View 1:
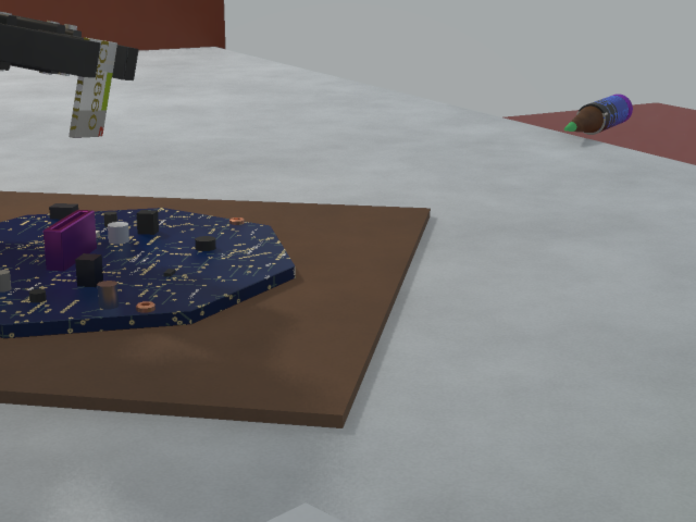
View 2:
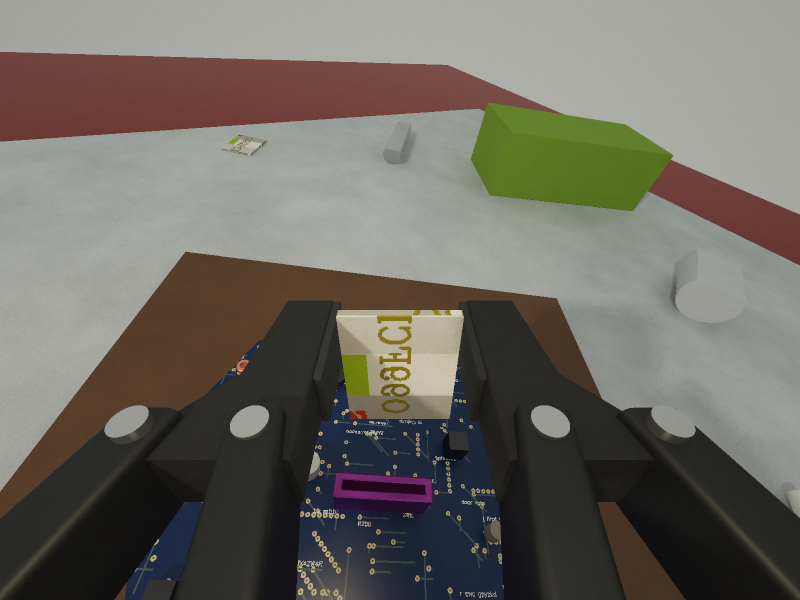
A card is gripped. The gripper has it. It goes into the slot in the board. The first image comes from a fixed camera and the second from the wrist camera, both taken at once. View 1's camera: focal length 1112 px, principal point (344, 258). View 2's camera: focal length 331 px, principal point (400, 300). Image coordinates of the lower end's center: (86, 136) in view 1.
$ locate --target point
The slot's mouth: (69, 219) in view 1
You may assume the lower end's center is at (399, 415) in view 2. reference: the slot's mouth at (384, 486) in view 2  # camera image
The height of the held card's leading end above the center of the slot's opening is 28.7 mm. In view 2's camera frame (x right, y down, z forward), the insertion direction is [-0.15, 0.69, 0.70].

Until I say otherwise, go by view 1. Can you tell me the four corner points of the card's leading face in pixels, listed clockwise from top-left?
(68, 137), (96, 135), (102, 136), (74, 138)
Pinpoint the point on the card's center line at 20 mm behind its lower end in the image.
(95, 76)
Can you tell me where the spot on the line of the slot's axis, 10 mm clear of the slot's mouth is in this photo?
(67, 191)
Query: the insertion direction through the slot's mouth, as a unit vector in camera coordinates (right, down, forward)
[0.00, 0.96, 0.28]
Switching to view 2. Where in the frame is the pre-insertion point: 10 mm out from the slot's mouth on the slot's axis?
(388, 475)
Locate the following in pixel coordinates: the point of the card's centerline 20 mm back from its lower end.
(399, 357)
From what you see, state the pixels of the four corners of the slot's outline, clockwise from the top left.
(342, 479), (425, 484), (426, 494), (341, 489)
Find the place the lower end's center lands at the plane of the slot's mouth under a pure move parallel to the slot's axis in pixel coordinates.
(385, 457)
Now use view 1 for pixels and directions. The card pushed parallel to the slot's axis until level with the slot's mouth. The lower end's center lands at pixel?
(91, 220)
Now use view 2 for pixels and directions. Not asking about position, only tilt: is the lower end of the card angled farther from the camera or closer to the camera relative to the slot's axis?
closer
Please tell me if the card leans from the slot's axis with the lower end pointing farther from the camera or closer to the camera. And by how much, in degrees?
6.4 degrees closer
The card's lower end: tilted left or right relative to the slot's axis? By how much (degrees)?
11.6 degrees right
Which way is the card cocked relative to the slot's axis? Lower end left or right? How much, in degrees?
11.6 degrees right
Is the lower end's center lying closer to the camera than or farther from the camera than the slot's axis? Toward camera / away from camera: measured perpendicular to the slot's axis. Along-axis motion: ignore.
farther
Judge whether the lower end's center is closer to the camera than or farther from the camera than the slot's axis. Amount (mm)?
7.6 mm farther
